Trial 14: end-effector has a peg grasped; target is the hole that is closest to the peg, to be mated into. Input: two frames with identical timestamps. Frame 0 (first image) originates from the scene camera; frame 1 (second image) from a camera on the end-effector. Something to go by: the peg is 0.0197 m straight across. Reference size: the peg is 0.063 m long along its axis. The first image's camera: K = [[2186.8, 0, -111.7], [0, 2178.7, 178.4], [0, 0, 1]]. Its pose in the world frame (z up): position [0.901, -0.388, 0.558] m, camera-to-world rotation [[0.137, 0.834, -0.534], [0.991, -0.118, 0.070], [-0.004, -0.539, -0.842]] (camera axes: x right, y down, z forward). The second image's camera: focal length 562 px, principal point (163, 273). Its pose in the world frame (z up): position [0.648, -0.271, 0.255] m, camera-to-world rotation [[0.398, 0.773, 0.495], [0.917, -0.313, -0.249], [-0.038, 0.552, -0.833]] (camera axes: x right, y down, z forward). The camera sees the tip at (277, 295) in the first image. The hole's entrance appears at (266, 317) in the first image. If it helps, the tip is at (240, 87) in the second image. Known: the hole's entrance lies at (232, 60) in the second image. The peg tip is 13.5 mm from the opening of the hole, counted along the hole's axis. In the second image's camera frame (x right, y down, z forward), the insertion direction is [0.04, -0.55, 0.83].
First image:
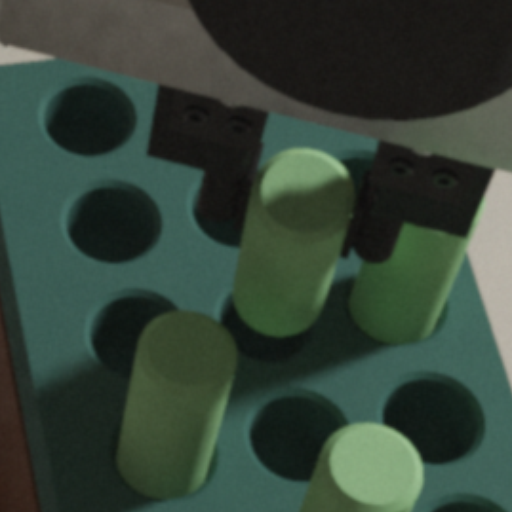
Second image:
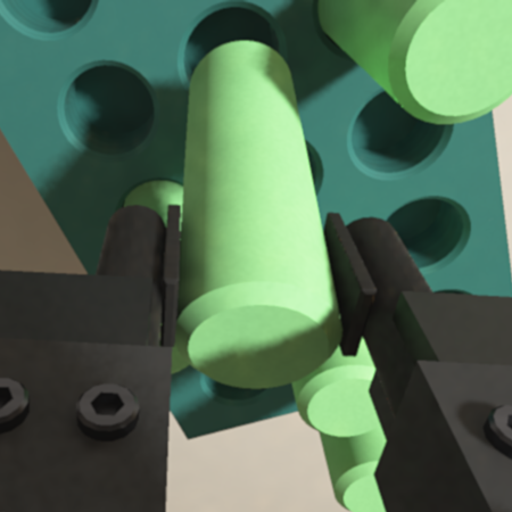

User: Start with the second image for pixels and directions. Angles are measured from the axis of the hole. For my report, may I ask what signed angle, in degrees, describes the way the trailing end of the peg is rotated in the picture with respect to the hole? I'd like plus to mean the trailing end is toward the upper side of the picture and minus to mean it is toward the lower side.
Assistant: -12°
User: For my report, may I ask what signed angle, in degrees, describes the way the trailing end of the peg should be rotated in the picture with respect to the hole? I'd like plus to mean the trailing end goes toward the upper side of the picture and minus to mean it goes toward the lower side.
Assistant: +12°
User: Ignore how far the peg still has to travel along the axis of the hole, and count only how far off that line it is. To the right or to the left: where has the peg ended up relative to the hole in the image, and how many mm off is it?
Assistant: To the right, 1 mm
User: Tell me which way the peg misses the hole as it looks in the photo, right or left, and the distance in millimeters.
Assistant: Right, 1 millimeter
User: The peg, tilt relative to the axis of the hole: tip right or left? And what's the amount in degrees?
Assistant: 1° right
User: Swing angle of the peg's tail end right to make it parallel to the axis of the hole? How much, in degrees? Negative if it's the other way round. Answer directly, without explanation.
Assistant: 1
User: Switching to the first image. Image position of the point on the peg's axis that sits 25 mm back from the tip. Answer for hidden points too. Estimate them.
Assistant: (287, 258)
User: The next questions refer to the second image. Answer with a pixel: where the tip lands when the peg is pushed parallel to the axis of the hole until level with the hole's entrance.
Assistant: (235, 69)
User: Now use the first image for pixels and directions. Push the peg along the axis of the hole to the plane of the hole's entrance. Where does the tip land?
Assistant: (268, 325)
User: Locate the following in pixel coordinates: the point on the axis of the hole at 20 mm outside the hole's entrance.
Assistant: (279, 272)
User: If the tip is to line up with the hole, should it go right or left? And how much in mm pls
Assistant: 1 mm left
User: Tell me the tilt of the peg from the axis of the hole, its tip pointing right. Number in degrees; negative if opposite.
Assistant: 1
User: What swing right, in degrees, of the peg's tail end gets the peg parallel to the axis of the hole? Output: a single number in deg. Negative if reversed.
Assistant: 1
